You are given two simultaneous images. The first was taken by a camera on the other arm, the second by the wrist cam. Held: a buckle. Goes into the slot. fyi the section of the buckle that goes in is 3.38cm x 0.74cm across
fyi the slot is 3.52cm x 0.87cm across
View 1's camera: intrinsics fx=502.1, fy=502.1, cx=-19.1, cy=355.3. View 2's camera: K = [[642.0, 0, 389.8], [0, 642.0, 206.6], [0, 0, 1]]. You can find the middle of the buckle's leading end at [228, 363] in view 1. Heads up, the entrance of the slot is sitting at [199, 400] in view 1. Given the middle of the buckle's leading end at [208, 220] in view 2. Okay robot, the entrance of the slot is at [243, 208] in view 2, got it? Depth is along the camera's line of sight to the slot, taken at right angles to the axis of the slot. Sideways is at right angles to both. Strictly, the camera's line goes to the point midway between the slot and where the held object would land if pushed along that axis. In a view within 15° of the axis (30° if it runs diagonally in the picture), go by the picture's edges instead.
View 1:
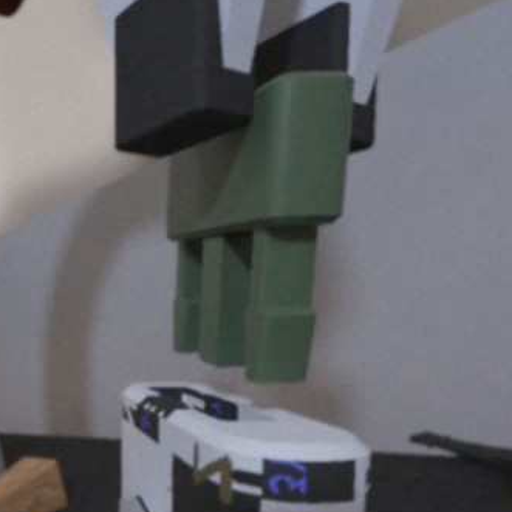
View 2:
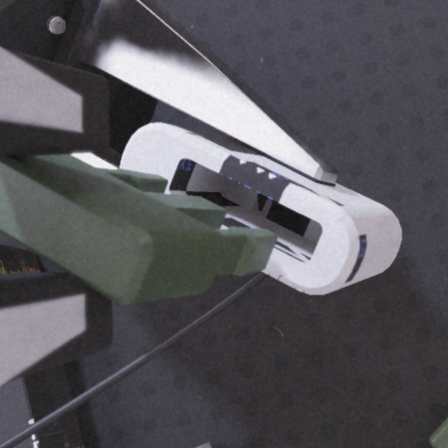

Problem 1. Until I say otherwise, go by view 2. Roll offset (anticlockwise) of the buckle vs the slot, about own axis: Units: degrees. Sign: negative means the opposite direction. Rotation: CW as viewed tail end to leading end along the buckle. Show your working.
Across its leading end, its midline runs from [202, 238] to [215, 203]
Matched to the slot, that would run from [201, 238] to [215, 203]
So it's rolled about 1° anticlockwise
Answer: 1

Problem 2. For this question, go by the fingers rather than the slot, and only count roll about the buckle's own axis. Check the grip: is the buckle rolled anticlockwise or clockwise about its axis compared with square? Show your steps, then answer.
Across its leading end, its midline runs from [202, 238] to [215, 203]
Square in the fingers, that would run from [208, 239] to [208, 201]
So it's rolled about 24° clockwise
Answer: clockwise

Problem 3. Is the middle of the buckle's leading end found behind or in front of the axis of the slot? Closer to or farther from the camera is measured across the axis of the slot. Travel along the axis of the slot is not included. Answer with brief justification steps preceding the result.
View 2: leading end at [208, 220], slot at [243, 208]
View 1: leading end at [228, 363], slot at [199, 400]
Let g be the gap along the axis, d the offset away from view 2's camera, and s the offset downward in view 2
s ≈ 2.2 mm
In view 2 it looks 6.6 mm out along the axis: 0.46 g + 0.89 d - 0.02 s = 6.6
In view 1 it looks 6.5 mm out along the axis: 0.99 g - 0.11 d + 0.12 s = 6.5
Solving: g = 6.7 mm, d = 4.0 mm
Answer: behind

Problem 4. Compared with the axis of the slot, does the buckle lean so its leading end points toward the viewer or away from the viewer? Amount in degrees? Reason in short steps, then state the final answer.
Leading end at [208, 220]
30 mm back along its center line: [91, 217]
If it were straight, that would be at [104, 225]
The difference has a component of 12.5 px away from the viewer
At about 5.67 px/mm, that's 12.5 / 5.67 = 2.2 mm
Its tail end leans asin(2.2 / 30) = 4° that way, so its leading end points toward the viewer
Answer: toward, 4°

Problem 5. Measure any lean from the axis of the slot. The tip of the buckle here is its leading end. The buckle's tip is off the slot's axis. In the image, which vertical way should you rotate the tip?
Up
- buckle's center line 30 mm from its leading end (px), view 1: [238, 181]
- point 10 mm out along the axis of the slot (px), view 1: [200, 344]
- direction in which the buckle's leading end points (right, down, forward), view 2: [0.32, 0.04, 0.95]
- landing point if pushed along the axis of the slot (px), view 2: [226, 220]
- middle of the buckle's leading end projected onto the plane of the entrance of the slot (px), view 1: [227, 402]

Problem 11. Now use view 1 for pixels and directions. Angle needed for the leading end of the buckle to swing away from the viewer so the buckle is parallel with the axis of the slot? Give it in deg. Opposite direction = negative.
-4

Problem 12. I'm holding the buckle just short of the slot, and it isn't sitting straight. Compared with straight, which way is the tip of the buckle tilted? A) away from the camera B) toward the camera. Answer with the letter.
A
